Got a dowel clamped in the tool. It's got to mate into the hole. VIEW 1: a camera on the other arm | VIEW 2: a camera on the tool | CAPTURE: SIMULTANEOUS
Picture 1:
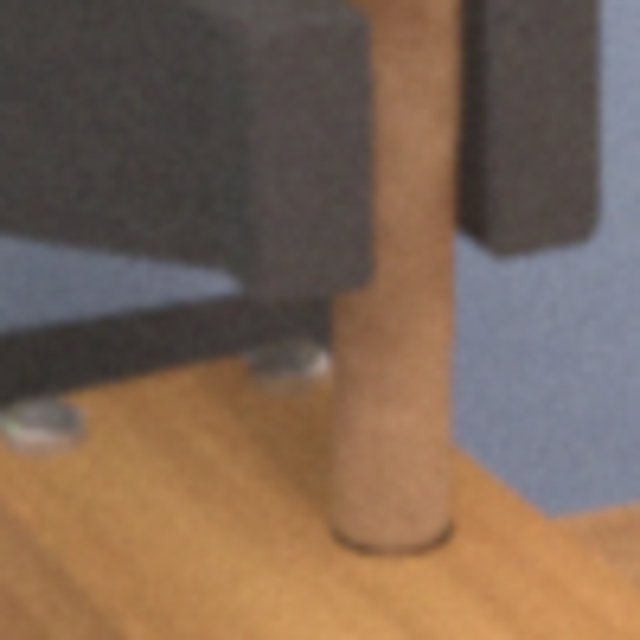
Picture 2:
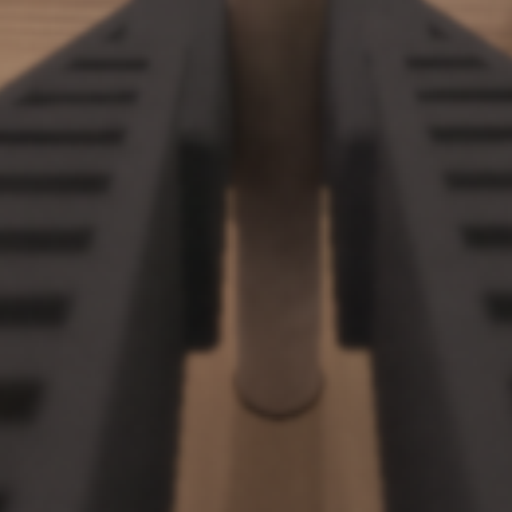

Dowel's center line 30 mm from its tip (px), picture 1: (394, 86)
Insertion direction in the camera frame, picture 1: [0.01, 0.94, 0.34]
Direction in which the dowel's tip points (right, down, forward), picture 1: [0.01, 0.94, 0.34]
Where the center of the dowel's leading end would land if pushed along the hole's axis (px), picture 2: (278, 380)
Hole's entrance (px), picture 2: (278, 380)
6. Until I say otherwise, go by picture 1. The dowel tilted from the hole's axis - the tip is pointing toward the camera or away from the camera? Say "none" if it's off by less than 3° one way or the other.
none
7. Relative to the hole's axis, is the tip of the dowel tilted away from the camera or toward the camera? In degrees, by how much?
0°
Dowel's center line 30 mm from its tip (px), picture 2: (277, 68)
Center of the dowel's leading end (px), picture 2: (278, 379)
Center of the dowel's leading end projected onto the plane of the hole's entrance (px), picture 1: (391, 526)
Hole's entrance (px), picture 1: (391, 527)
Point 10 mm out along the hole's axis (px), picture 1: (392, 388)
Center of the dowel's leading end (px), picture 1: (391, 524)
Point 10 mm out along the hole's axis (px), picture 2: (278, 282)
